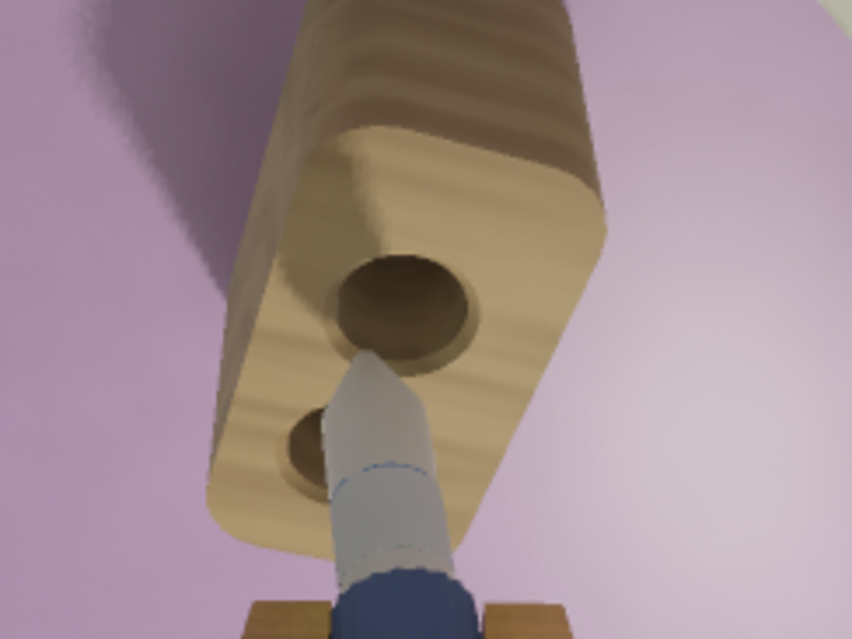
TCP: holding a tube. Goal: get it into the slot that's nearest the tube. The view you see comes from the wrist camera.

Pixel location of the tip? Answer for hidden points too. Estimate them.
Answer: (365, 360)
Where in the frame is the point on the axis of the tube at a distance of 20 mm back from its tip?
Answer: (386, 509)
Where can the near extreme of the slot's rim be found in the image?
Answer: (401, 261)
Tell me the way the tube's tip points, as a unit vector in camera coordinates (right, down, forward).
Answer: [-0.09, -0.72, 0.68]
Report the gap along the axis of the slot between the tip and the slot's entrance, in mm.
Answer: 1.2
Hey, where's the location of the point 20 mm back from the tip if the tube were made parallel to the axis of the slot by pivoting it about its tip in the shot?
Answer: (364, 509)
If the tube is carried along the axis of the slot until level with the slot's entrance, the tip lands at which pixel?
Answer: (365, 352)
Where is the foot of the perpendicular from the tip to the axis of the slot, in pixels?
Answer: (401, 324)
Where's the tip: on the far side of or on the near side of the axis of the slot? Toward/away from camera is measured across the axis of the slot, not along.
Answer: far side
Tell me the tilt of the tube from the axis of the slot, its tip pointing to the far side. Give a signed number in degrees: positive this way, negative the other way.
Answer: 0
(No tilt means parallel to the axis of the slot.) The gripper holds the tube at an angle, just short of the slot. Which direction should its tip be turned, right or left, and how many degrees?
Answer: Right, 5 degrees
